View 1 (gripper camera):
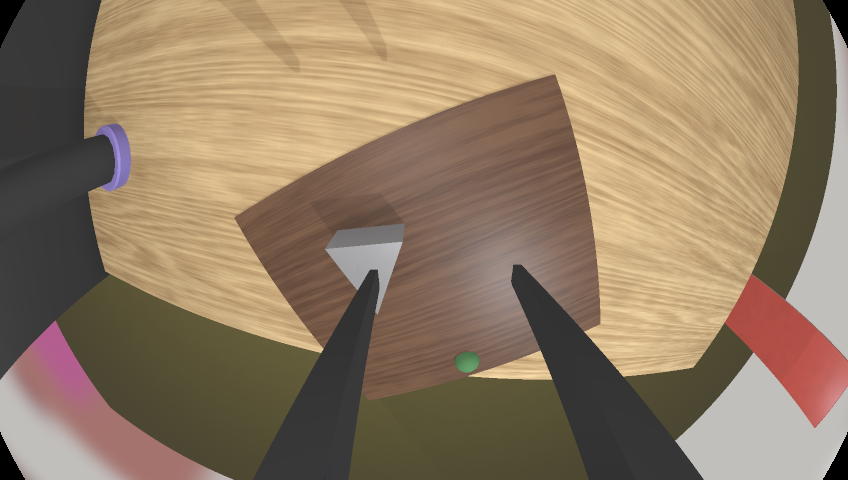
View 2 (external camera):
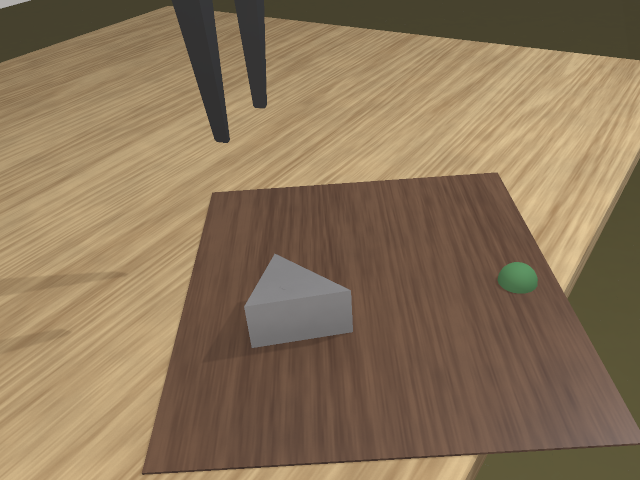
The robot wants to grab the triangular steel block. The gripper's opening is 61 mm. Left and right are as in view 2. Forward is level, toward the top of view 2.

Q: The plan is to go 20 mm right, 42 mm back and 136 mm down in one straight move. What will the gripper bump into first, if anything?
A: The triangular steel block
